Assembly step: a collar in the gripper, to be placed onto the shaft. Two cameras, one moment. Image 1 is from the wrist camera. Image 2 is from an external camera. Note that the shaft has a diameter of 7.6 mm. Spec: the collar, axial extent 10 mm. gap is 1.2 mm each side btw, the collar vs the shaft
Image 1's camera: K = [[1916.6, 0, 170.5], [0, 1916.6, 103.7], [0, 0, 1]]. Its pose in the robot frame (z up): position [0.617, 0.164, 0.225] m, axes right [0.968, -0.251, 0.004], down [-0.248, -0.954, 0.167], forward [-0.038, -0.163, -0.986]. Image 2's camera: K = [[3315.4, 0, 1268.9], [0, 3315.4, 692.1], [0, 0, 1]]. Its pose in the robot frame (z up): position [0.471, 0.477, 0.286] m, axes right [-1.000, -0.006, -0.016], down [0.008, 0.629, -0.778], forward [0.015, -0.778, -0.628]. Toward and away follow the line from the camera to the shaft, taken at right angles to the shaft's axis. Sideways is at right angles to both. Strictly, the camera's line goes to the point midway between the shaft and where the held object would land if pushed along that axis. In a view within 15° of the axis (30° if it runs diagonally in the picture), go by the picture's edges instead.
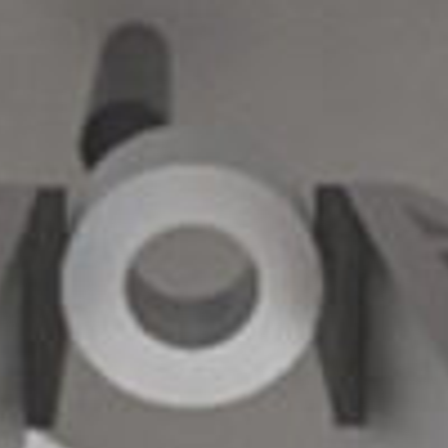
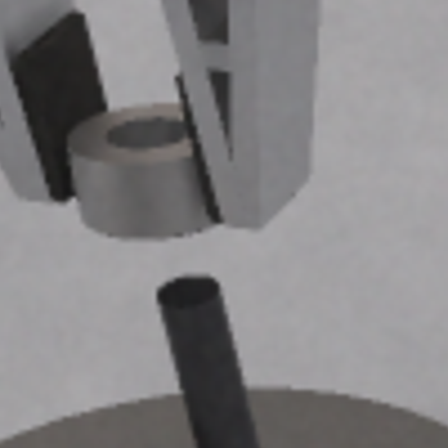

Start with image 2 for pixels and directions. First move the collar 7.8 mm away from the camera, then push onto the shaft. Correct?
No. That move goes the wrong way. Swing the collar's back end 4° left and 6° towards the camera, pivoting on its leading end. Move the collar 7.8 mm towards the camera. Then push it straight on.
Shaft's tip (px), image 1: (126, 146)
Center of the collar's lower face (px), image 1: (190, 239)
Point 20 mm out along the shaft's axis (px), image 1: (120, 200)
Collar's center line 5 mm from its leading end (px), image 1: (191, 263)
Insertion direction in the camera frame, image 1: [0.00, -0.17, 0.99]
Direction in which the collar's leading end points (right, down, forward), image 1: [0.00, -0.29, 0.96]
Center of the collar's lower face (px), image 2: (161, 209)
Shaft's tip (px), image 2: (188, 291)
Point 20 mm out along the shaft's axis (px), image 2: (150, 144)
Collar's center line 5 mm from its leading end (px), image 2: (155, 170)
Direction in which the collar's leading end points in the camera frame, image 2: [-0.02, 0.85, 0.53]
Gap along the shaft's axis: 7.3 mm
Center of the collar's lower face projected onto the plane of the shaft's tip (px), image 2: (175, 260)
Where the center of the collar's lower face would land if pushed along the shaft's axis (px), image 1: (189, 217)

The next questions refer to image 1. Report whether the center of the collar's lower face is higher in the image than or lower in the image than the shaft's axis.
Lower
